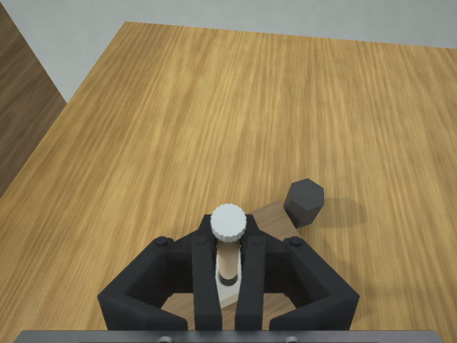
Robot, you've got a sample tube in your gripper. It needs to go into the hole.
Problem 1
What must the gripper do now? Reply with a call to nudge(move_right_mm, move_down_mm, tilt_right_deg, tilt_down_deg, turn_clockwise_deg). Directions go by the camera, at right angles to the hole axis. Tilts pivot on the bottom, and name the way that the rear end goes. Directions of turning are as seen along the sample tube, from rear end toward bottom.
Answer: nudge(-0.1, 0.7, 0, 0, 0)
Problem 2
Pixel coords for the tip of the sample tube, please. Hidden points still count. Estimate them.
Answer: x=228, y=270
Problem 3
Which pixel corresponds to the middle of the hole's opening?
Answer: x=228, y=275
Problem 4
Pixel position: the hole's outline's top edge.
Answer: x=228, y=265
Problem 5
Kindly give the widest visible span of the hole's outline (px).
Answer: 21
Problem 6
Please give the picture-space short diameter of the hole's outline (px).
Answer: 20
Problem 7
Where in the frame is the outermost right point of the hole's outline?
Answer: x=238, y=275
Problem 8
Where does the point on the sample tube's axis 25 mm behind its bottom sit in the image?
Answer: x=228, y=259
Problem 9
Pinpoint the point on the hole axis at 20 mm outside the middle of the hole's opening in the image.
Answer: x=228, y=267
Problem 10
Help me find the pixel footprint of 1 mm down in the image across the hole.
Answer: 1.5
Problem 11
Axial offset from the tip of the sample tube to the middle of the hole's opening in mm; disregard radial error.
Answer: Can't tell exactly from nearly end-on: roughly 3 to 24 mm. A side view would help.
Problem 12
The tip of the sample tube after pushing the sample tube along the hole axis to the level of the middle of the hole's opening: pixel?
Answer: x=228, y=274
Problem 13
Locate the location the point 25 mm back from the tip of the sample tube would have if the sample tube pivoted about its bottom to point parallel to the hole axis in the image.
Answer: x=228, y=259
